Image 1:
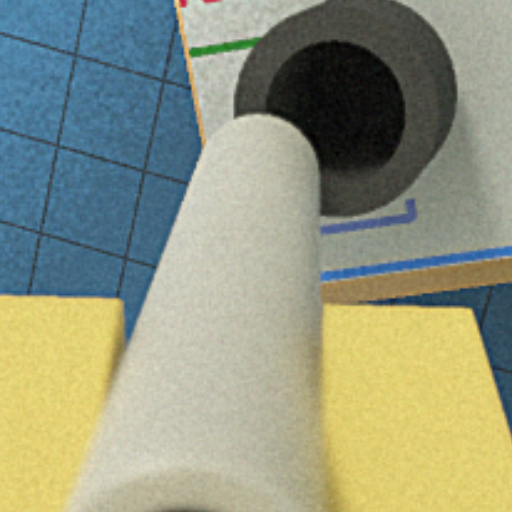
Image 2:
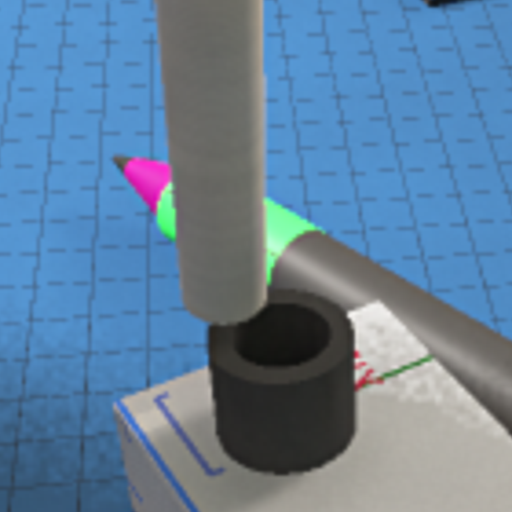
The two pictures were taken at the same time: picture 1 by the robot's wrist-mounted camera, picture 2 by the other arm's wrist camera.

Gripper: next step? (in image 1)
Tilt the held tube's tail end 10 degrees left, pivoting on its leading end. Shift the held tube 5.6 mm right and 4.5 mm up in the image. Then slide it straight in.
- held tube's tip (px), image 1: (258, 176)
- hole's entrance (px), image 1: (335, 113)
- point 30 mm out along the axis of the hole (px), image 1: (257, 172)
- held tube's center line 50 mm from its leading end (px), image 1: (231, 330)
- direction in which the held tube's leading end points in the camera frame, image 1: [-0.02, -0.35, 0.94]
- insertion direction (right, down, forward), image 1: [0.15, -0.34, 0.93]
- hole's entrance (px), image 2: (280, 334)
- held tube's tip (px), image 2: (224, 292)
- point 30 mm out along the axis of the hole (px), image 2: (263, 96)
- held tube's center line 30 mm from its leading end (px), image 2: (213, 77)
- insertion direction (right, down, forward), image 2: [-0.04, 0.75, 0.66]
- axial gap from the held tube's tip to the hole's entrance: 3.2 mm
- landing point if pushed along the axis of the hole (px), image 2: (226, 314)
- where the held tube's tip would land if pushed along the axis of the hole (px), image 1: (266, 170)
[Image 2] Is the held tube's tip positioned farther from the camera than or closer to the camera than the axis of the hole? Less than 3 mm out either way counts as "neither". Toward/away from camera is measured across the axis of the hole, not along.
farther
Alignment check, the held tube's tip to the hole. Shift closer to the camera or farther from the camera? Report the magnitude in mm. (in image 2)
closer, 4.3 mm
